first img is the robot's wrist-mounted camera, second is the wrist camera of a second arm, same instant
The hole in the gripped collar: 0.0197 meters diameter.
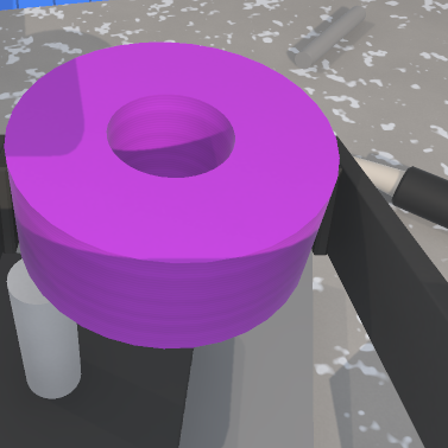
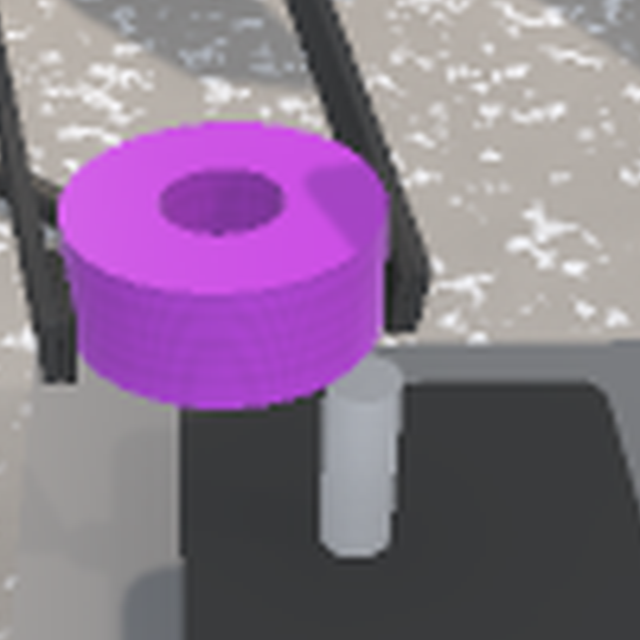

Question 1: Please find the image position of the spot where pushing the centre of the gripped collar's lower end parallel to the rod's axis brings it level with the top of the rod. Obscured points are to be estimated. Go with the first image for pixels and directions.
[158, 283]
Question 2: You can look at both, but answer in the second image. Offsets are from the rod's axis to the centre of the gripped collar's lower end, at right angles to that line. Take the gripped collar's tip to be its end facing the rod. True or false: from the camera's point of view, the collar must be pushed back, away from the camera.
True
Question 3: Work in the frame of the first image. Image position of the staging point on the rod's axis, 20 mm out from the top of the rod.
[29, 206]
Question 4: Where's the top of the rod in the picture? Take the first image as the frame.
[39, 278]
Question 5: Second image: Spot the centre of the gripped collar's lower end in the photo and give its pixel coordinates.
[226, 313]
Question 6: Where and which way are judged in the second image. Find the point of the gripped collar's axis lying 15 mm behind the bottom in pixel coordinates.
[223, 234]
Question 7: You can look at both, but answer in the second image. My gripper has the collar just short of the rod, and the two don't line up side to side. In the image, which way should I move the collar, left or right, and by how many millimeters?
Right, 22.8 mm
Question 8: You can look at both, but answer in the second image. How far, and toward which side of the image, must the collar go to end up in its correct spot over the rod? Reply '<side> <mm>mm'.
right 22.8mm
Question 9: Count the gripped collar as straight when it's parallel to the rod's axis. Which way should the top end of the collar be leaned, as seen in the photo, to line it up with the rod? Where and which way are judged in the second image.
Right
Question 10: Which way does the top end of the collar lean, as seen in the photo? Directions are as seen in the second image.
Left
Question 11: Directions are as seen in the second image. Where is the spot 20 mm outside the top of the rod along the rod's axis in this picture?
[369, 281]
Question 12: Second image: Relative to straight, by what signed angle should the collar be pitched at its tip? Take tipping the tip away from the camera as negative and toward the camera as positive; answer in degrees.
-2°
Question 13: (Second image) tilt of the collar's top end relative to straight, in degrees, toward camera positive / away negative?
-2°
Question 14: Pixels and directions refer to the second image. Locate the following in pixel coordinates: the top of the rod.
[363, 378]
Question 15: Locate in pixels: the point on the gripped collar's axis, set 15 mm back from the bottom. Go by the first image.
[167, 162]
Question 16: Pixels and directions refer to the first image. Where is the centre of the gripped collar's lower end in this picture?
[162, 224]
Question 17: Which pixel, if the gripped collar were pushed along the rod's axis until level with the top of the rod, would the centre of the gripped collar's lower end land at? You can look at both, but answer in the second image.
[226, 394]
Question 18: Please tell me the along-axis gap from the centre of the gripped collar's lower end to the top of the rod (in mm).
16.7 mm
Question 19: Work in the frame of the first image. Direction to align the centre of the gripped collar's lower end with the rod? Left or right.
Left
